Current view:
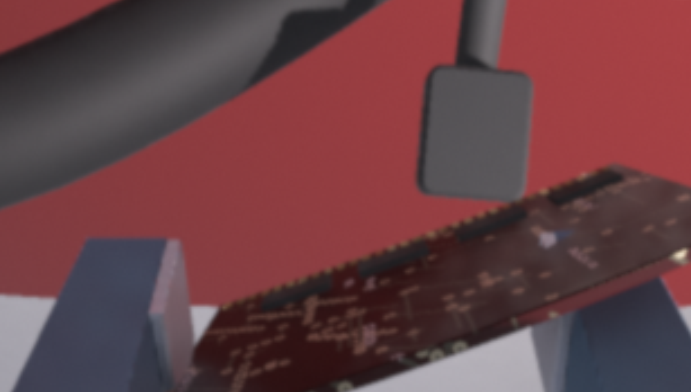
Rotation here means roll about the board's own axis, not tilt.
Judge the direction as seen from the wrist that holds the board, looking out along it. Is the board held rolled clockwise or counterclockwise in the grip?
Counterclockwise

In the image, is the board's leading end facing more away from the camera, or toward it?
Away

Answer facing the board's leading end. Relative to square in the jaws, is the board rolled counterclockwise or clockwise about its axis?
Clockwise
